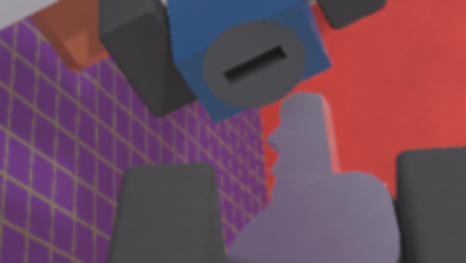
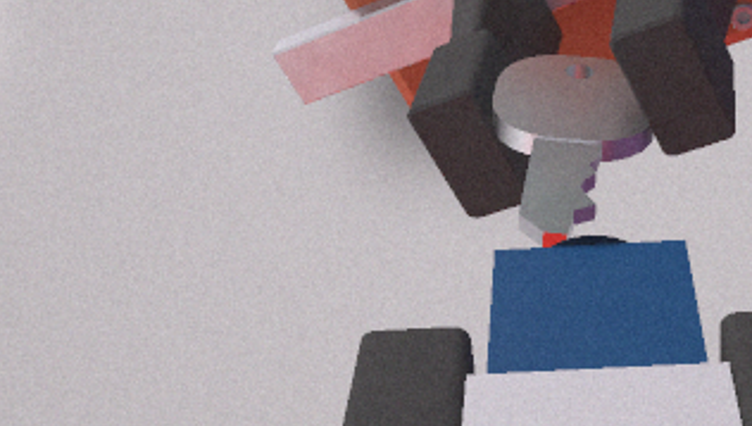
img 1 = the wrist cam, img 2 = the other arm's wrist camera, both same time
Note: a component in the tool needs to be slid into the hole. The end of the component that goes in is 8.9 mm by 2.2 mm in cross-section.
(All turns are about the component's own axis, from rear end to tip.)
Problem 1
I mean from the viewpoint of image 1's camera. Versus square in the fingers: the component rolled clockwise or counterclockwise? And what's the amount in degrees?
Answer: 28° counterclockwise
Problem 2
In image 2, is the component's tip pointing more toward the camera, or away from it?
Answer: toward
